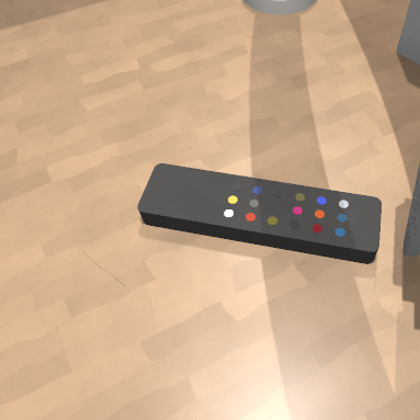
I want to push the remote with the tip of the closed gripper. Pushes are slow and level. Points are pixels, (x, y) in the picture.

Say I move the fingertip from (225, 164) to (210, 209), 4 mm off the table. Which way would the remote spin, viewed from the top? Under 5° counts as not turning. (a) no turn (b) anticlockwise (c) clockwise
b

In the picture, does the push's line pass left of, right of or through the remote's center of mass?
Left of it

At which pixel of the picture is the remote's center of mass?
(259, 211)

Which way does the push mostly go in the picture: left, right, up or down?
down
